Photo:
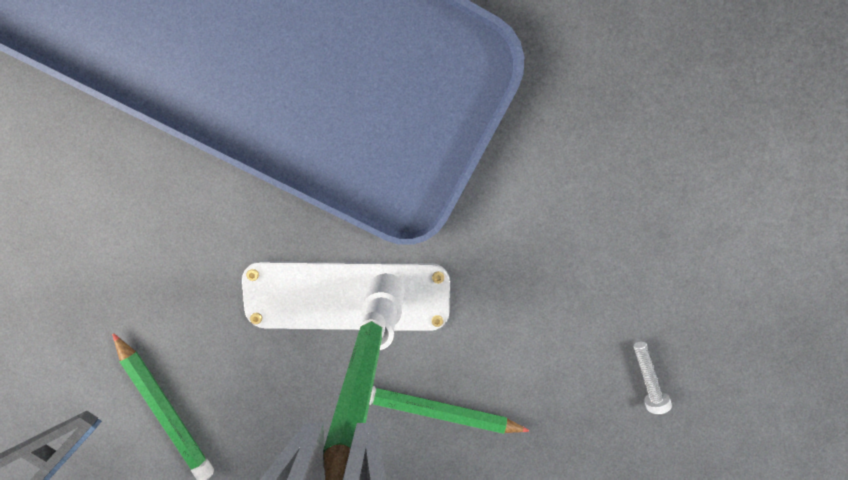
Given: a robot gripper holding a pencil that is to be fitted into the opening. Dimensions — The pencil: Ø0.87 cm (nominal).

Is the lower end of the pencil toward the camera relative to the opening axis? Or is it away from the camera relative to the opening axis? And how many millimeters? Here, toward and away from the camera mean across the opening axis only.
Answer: Toward, 5.6 mm
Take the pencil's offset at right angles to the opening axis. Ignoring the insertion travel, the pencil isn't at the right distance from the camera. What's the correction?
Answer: Move it farther from the camera.
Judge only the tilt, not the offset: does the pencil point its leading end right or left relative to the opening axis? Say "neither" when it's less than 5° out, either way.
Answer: neither
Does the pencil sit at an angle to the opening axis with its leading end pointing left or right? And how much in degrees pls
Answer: 0°
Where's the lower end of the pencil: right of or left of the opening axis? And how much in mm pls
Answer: Left, 2.0 mm
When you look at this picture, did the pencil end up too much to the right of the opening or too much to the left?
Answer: left
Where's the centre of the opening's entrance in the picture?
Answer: [376, 334]
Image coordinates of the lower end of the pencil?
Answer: [373, 322]
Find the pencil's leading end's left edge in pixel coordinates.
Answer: [364, 320]
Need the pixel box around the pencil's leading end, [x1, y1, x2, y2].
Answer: [364, 313, 383, 330]
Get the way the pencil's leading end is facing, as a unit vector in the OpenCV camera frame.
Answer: [0.01, -0.26, 0.97]
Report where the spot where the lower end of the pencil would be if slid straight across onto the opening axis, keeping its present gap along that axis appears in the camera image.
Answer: [375, 337]
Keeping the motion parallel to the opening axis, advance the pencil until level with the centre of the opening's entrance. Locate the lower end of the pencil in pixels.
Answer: [374, 319]
